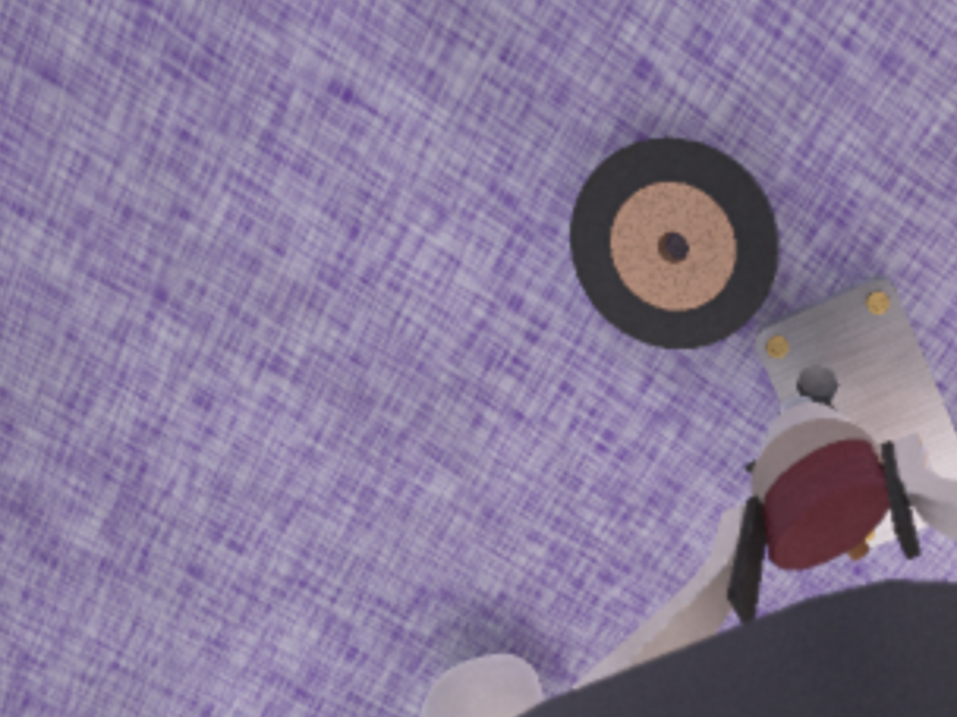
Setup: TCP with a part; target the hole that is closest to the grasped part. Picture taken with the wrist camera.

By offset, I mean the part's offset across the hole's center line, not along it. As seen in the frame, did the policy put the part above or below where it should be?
Below

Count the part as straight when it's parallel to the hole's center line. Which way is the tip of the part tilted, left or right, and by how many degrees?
Left, 8.5 degrees

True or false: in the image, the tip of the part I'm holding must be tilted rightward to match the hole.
True

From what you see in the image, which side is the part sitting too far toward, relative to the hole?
The left

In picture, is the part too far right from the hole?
No

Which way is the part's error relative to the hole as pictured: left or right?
Left
